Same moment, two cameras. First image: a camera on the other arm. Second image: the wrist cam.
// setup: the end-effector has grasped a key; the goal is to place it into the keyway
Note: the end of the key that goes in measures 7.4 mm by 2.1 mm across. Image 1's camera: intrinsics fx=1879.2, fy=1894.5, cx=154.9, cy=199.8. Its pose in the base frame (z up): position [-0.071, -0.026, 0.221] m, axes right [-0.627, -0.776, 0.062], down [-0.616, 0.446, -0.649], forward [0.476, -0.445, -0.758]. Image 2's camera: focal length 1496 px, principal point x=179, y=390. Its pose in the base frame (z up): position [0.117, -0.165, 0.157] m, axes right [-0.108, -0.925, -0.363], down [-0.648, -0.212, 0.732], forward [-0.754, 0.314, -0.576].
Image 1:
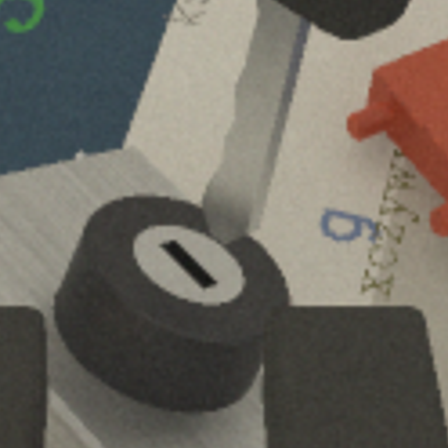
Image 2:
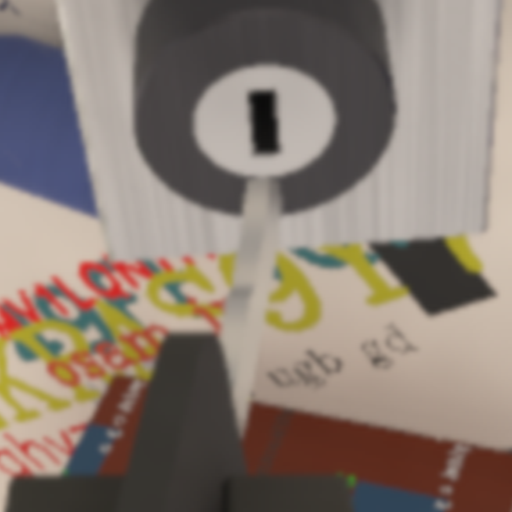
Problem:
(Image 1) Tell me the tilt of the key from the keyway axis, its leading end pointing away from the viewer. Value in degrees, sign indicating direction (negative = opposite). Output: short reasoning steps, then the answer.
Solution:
If it were straight, the key would be seen about 57° from end-on
It's seen about 53° from end-on
Its rear end leans 57 - 53 = 4° toward the viewer, so its leading end points away from the viewer
Answer: +4

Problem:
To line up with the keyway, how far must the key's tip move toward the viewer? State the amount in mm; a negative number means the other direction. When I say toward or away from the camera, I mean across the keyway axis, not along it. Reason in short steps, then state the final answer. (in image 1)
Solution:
Image 1: leading end at x=223, y=235, keyway at x=188, y=264
Image 2: leading end at x=268, y=188, keyway at x=264, y=123
Let g be the gap along the axis, d the offset away from image 1's camera, and s the offset to the right in image 1
s ≈ 2.2 mm
In image 1 it looks 4.5 mm out along the axis: 0.83 g + 0.56 d = 4.5
In image 2 it looks 6.1 mm out along the axis: 0.63 g - 0.42 d + 0.65 s = 6.1
Solving: g = 6.4 mm, d = -1.5 mm
Answer: -1.5

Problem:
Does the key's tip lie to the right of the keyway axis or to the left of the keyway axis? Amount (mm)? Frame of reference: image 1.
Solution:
Right, 2.2 mm

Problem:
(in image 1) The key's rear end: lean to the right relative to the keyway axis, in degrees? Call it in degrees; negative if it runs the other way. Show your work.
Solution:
Leading end at x=223, y=235
20 mm back along its center line: x=259, y=87
If it were straight, that would be at x=291, y=91
The difference has a component of 31.1 px to the left
At about 9.47 px/mm, that's 31.1 / 9.47 = 3.3 mm
Its rear end leans asin(3.3 / 20) = 9° that way, so its leading end points to the right
Answer: -9
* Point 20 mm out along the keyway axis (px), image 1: x=253, y=125
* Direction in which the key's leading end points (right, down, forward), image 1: [-0.17, 0.79, 0.59]
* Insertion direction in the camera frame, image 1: [-0.34, 0.77, 0.54]
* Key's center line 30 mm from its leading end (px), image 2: x=222, y=413
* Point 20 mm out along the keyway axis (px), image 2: x=272, y=270
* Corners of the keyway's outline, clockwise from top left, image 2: x=246, y=90, x=276, y=88, x=281, y=154, x=252, y=156
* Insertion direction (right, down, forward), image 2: [0.00, -0.76, 0.65]
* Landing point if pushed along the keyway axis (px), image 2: x=265, y=143
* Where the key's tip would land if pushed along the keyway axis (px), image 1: x=203, y=278

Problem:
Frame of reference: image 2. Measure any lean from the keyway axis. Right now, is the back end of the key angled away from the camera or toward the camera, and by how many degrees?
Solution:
Toward the camera, 5 degrees

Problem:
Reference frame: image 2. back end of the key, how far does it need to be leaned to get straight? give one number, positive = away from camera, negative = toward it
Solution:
+5°
